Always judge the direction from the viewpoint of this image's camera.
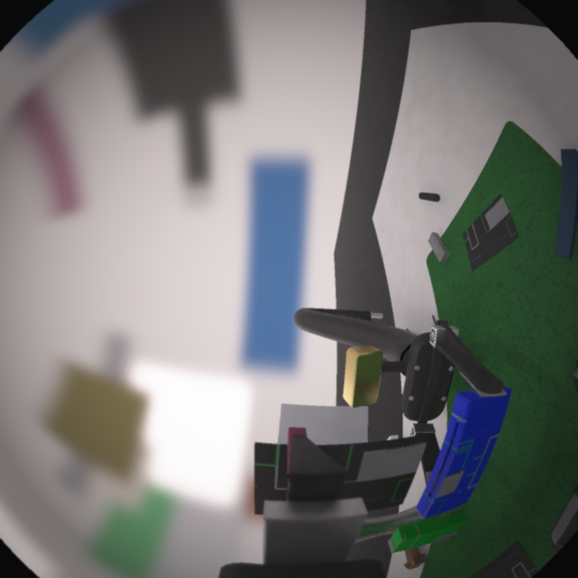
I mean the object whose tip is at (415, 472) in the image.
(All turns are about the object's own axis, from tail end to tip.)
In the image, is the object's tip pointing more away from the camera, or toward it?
away
